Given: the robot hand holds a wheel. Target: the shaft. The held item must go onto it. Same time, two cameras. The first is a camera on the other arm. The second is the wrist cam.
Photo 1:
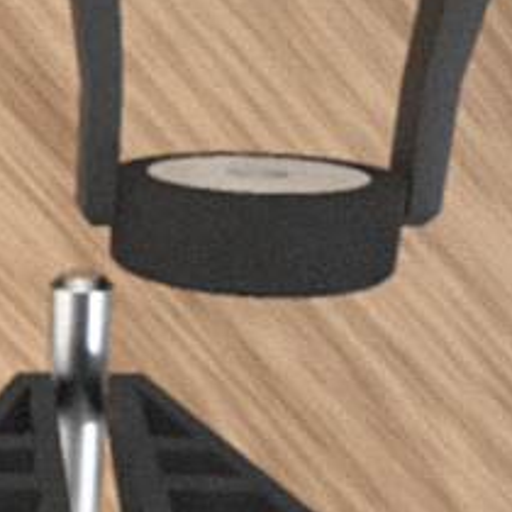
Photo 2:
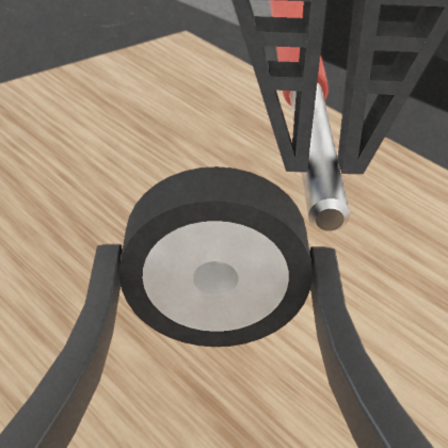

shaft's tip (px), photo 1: (82, 273)
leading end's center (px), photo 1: (248, 262)
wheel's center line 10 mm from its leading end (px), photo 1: (255, 189)
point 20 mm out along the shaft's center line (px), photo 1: (88, 118)
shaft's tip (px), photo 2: (329, 219)
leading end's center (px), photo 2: (215, 239)
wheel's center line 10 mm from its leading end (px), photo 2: (215, 271)
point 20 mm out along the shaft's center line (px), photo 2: (342, 287)
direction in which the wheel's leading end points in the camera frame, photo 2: [0.02, -0.53, 0.85]
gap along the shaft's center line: 0.1 mm
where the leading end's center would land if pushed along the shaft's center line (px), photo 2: (215, 239)
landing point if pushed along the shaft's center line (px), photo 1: (247, 263)

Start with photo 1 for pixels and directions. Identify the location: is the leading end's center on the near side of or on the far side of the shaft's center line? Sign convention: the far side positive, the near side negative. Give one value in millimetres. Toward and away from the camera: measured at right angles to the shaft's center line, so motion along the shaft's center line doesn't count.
+9.9

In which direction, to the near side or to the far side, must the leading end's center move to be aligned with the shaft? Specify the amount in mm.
near side, 9.9 mm

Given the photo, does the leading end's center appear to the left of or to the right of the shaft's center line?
right
